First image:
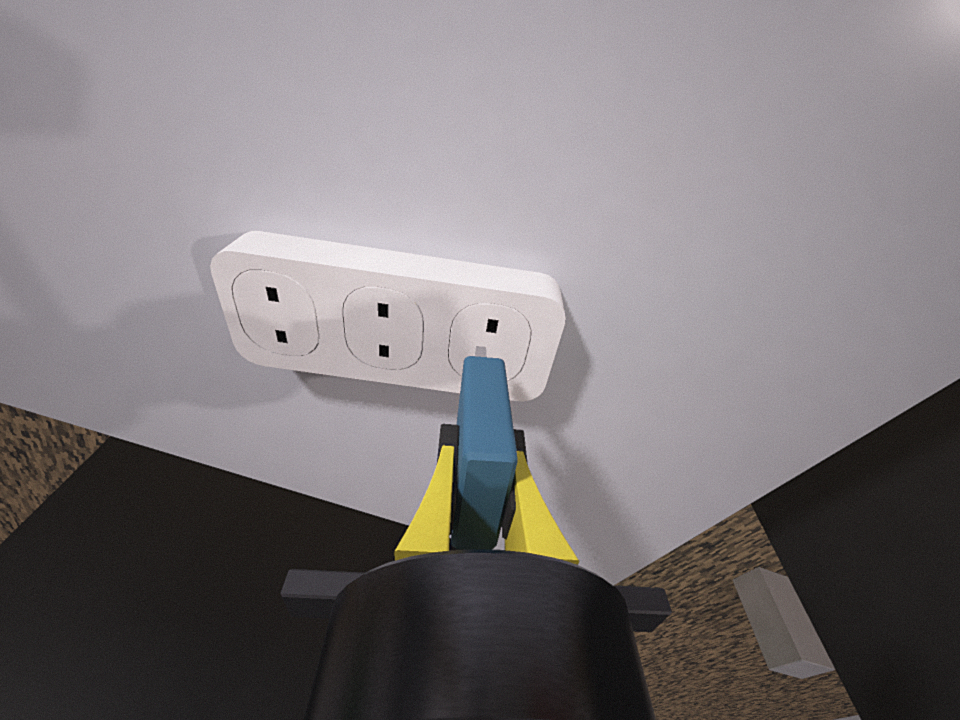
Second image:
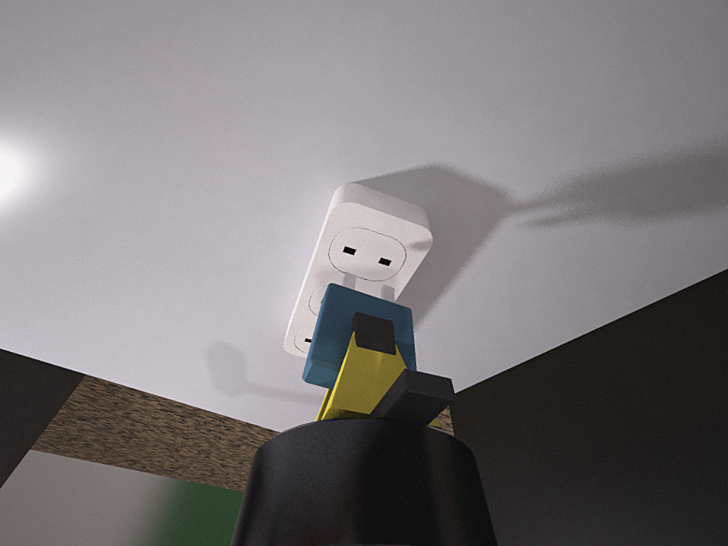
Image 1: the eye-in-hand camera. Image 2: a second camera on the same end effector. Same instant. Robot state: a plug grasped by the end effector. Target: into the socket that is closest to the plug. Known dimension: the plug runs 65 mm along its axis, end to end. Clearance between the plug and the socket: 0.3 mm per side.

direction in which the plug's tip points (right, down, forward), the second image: [0.07, -0.59, 0.80]
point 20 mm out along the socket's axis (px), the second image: (366, 280)
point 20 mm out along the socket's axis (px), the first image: (486, 375)
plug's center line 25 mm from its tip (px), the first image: (478, 414)
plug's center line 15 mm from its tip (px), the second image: (367, 300)
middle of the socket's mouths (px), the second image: (367, 256)

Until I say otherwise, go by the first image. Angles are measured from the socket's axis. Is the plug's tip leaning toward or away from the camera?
It's leaning away from the camera.

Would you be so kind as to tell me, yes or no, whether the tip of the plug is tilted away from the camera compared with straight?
Yes

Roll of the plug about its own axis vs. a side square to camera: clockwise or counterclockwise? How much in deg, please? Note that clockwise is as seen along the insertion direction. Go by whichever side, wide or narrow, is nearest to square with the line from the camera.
8° clockwise

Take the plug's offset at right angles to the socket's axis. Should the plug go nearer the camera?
Yes

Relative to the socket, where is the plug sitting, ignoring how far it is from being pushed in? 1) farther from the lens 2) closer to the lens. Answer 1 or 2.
1
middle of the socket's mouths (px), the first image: (488, 346)
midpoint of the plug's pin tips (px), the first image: (477, 374)
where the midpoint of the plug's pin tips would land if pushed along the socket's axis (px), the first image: (479, 350)
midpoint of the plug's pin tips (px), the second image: (369, 282)
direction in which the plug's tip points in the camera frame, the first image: [-0.03, -0.57, 0.82]
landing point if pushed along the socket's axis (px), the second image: (369, 262)

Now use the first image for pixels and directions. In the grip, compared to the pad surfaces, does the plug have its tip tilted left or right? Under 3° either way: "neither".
neither

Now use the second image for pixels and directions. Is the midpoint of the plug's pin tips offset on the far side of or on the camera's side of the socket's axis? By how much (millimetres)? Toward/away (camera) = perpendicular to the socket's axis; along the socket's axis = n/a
4 mm to the far side

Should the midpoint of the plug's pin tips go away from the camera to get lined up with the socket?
no
